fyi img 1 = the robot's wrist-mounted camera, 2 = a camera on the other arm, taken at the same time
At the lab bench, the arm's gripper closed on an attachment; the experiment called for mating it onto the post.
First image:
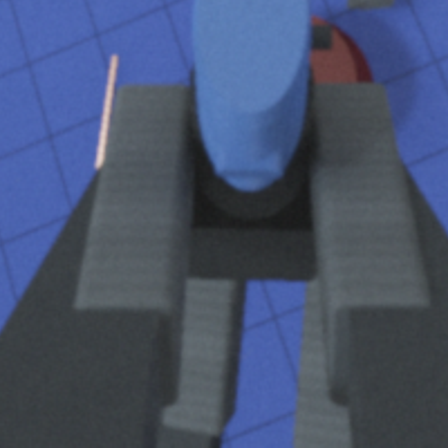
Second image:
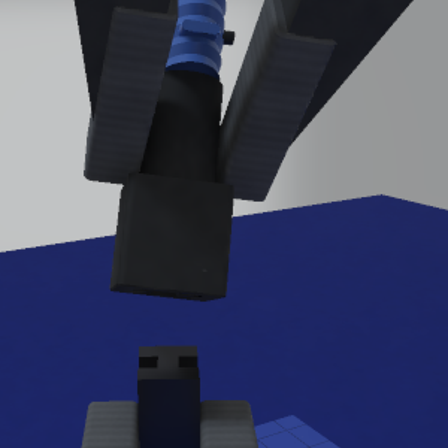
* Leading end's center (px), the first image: (251, 212)
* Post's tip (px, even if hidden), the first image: (268, 207)
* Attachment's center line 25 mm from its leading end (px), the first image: (251, 143)
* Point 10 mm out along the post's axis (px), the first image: (258, 217)
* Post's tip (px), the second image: (168, 362)
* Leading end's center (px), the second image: (164, 294)
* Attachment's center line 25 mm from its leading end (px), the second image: (176, 169)
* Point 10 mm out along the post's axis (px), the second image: (167, 317)
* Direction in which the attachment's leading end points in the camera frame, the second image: [-0.10, 0.97, -0.22]
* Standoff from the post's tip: 14 mm
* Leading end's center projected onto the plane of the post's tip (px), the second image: (165, 358)
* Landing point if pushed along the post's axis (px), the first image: (266, 197)
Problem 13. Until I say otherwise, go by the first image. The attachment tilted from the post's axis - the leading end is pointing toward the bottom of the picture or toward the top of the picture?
Down
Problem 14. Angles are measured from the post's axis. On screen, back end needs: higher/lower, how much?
Lower, 30.2°
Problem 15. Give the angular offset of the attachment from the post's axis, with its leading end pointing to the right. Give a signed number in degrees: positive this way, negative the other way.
-9.2
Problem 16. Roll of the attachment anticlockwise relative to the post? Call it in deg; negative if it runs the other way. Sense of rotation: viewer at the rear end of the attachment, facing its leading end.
6.8
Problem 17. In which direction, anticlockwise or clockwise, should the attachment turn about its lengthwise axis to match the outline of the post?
Clockwise
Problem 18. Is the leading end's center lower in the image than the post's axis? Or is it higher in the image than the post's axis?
Higher
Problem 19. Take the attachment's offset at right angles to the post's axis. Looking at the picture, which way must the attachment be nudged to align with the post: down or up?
Down
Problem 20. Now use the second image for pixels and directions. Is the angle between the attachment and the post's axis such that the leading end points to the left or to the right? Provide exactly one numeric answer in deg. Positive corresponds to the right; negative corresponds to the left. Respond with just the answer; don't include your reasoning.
-6.5
